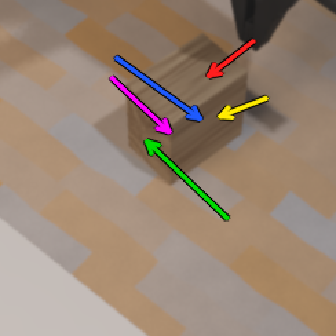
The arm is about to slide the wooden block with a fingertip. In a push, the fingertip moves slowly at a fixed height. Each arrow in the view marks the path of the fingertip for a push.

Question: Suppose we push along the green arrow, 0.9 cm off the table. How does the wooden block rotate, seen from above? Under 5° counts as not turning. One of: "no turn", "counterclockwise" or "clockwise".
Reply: clockwise
